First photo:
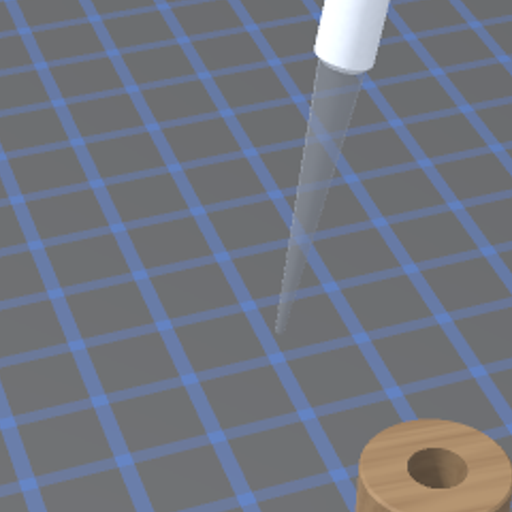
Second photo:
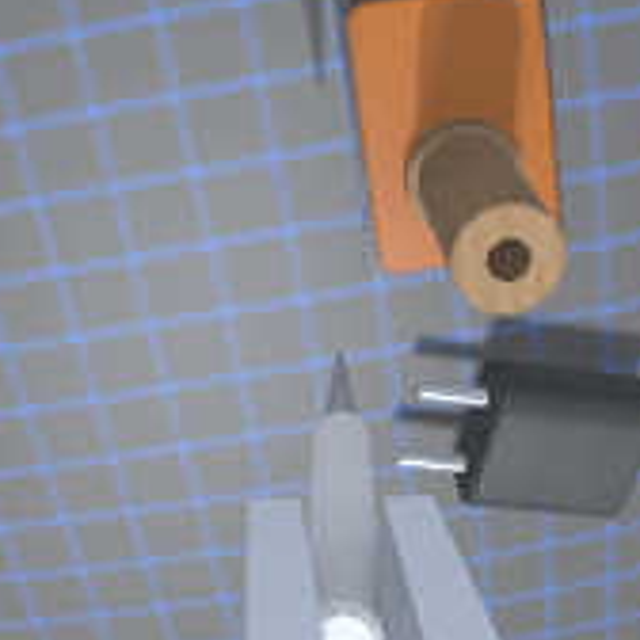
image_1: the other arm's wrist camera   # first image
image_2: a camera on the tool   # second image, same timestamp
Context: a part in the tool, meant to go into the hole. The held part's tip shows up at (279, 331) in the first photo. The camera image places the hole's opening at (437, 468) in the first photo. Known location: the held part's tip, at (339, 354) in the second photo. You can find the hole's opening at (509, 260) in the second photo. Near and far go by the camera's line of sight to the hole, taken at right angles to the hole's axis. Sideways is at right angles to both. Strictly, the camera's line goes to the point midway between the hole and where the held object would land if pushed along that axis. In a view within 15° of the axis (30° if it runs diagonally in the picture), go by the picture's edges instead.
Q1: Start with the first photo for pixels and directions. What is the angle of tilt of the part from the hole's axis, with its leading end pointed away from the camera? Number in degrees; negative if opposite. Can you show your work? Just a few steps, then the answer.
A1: If it were straight, the part would be seen about 53° from end-on
It's seen about 59° from end-on
Its rear end leans 59 - 53 = 6° farther from the camera, so its leading end points closer to the camera
Answer: -6
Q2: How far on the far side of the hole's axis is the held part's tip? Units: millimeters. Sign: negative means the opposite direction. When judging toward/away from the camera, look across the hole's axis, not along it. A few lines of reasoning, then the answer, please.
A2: The first photo: leading end at (279, 331), hole at (437, 468)
The second photo: leading end at (339, 354), hole at (509, 260)
Let g be the gap along the axis, d the offset away from the first photo's camera, and s the offset to the right in the first photo
s ≈ -22.9 mm
In the first photo it looks 16.1 mm out along the axis: 0.75 g + 0.66 d + 0.05 s = 16.1
In the second photo it looks 0.2 mm out along the axis: 0.44 g - 0.62 d - 0.65 s = 0.2
Solving: g = 1.3 mm, d = 24.6 mm
Answer: 24.6
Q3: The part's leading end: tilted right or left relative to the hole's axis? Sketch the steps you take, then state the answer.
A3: Leading end at (279, 331)
30 mm back along its center line: (325, 135)
If it were straight, that would be at (285, 141)
The difference has a component of 39.0 px right
At about 7.82 px/mm, that's 39.0 / 7.82 = 5.0 mm
Its rear end leans asin(5.0 / 30) = 10° that way, so its leading end points left
Answer: left
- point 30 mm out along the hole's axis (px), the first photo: (462, 278)
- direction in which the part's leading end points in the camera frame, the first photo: [-0.26, 0.73, 0.63]
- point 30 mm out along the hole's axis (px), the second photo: (551, 338)
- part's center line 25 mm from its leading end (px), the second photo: (340, 401)
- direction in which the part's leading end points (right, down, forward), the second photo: [0.13, -0.17, 0.98]
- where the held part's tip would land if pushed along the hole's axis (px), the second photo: (339, 351)
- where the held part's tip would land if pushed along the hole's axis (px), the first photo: (279, 339)
